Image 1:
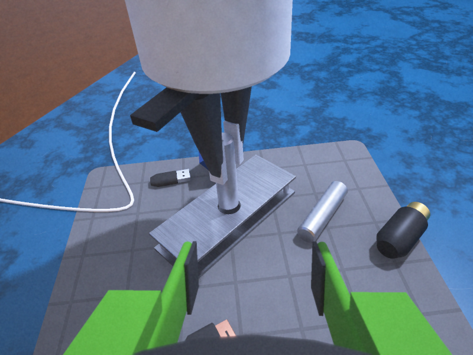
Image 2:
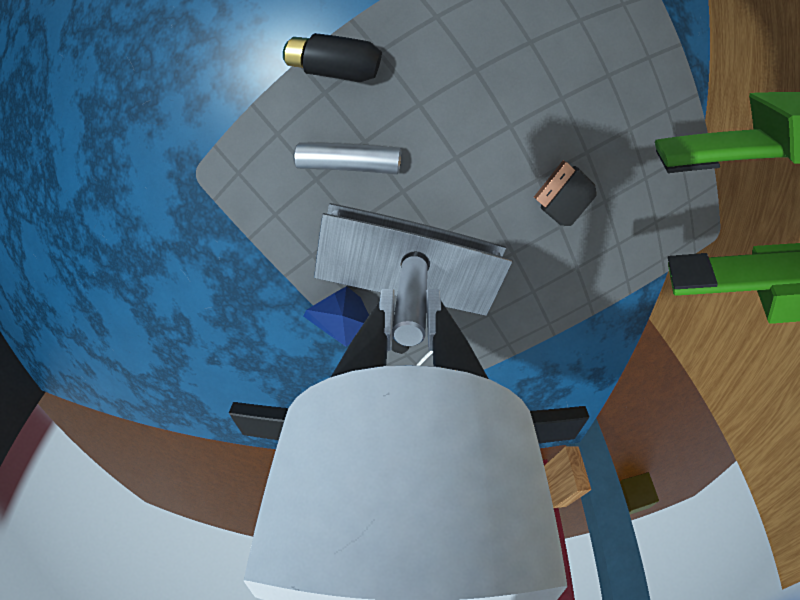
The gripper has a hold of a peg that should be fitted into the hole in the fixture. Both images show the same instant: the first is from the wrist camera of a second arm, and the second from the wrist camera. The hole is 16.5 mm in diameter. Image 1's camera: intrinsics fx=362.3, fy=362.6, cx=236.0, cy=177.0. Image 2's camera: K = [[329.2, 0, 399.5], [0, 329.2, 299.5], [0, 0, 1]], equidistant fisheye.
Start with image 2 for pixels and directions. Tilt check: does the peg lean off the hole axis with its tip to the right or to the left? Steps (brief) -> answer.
Tip at (414, 266)
50 mm back along its center line: (409, 320)
If it were straight, that would be at (415, 318)
The difference has a component of 5.6 px to the left
At about 2.08 px/mm, that's 5.6 / 2.08 = 2.7 mm
Its back end leans asin(2.7 / 50) = 3° that way, so its tip points to the right
Answer: right
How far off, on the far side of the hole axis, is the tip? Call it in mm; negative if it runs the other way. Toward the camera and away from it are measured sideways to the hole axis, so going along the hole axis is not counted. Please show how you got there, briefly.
Image 2: tip at (414, 266), hole at (415, 264)
Image 1: tip at (228, 203), hole at (229, 205)
Let g be the gap along the axis, d the offset away from image 2's camera, and s the offset to the right in image 2
s ≈ -0.5 mm
In image 2 it looks 1.3 mm out along the axis: 0.49 g + 0.87 d = 1.3
In image 1 it looks -0.3 mm across the axis (right is positive): -0.84 d - 0.55 s = -0.3
Solving: g = 1.4 mm, d = 0.7 mm
Answer: 0.7
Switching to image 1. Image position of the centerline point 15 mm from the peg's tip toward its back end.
(227, 189)
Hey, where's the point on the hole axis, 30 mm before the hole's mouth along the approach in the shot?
(226, 177)
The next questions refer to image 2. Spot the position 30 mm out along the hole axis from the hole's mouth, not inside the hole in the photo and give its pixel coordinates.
(415, 292)
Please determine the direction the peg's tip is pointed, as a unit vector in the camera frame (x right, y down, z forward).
[0.08, -0.61, 0.79]
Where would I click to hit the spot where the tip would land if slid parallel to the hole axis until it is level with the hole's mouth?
(414, 265)
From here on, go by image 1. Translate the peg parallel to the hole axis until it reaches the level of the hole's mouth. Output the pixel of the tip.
(228, 204)
